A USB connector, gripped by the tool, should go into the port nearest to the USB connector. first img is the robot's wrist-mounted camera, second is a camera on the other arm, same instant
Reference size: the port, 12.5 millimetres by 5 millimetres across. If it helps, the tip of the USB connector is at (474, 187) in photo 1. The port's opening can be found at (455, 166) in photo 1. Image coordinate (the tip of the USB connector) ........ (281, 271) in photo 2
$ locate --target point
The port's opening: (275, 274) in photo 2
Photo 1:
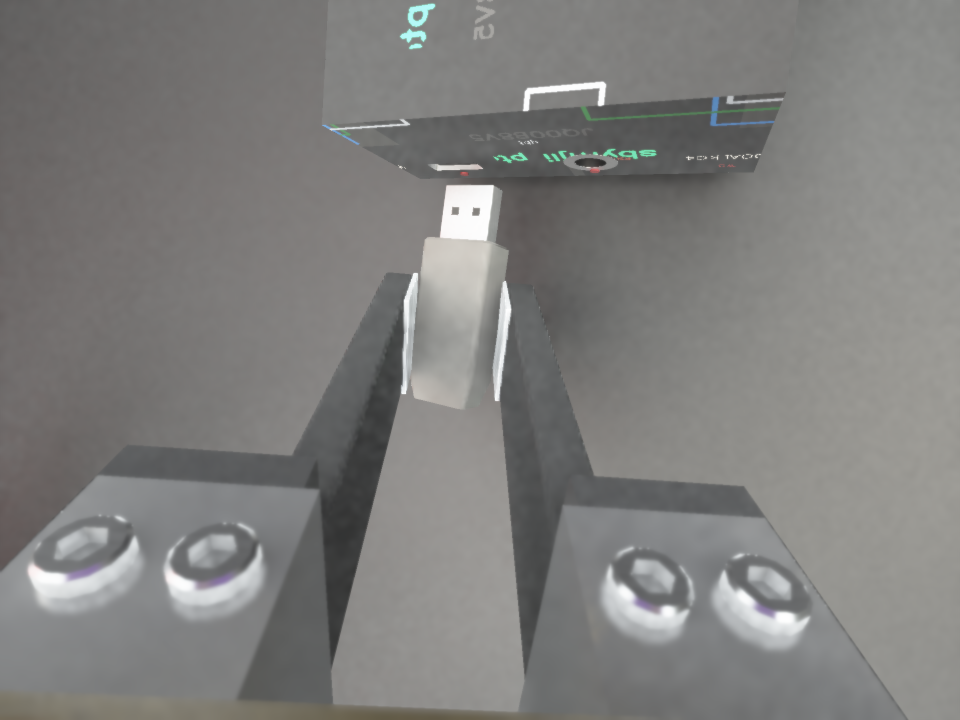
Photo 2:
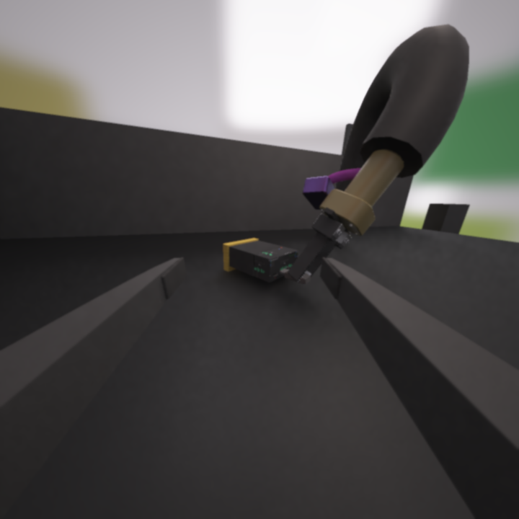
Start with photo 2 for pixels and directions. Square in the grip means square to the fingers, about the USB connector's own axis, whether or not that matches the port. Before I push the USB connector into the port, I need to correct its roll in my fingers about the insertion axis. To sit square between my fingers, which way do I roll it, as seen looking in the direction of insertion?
Clockwise

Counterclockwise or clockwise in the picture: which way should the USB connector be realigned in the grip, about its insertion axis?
clockwise

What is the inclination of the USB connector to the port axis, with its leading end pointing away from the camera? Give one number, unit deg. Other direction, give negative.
+3

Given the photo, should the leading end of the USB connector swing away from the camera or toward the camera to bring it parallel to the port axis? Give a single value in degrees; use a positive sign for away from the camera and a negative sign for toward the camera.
-3

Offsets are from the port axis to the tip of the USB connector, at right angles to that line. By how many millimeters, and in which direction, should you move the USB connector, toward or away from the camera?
4.5 mm toward the camera

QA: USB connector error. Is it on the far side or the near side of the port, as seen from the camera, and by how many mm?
Far side, 4.5 mm

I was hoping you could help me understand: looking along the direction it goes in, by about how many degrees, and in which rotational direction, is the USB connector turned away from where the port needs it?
6° counterclockwise

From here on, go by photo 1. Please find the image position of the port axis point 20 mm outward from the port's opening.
(448, 253)

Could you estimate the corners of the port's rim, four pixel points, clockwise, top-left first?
(426, 164), (475, 162), (483, 169), (436, 170)

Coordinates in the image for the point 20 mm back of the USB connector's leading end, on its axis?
(462, 278)

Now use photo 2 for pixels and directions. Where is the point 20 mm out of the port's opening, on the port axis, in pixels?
(285, 278)

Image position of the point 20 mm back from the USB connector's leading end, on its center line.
(292, 274)

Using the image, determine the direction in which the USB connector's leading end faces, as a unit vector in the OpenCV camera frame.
[-0.70, -0.22, 0.68]

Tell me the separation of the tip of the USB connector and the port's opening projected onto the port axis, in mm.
6.2

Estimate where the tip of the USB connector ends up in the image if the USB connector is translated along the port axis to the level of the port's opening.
(278, 269)

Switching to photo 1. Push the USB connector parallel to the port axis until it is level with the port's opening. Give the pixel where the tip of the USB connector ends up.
(476, 158)

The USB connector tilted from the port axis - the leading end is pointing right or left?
Right

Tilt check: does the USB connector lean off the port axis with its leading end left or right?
Right
